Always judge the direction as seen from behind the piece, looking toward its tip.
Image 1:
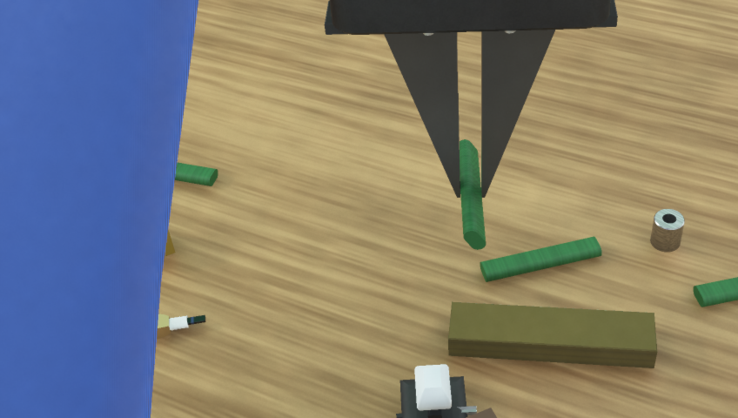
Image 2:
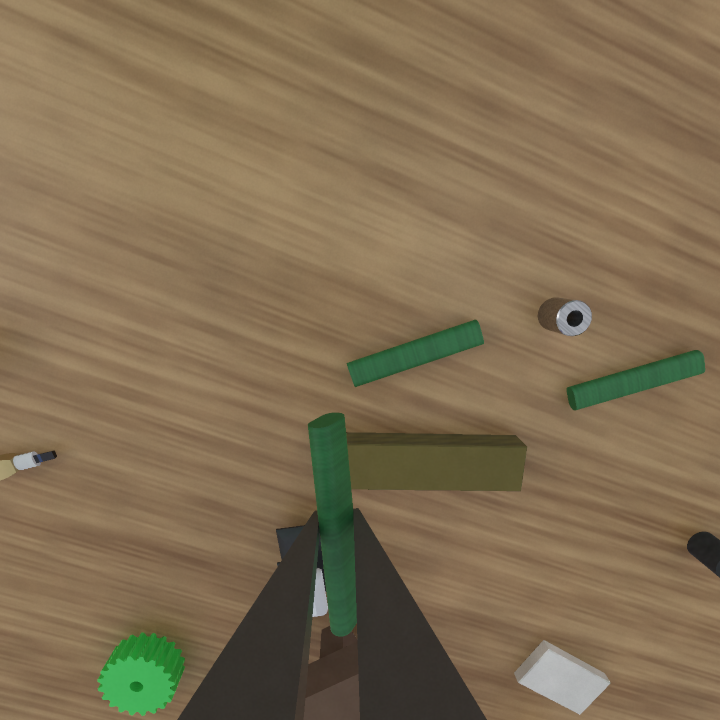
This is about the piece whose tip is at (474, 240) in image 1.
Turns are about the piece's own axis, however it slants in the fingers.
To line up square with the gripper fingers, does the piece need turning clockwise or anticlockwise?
Anticlockwise
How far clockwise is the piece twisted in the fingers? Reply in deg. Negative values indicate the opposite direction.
32
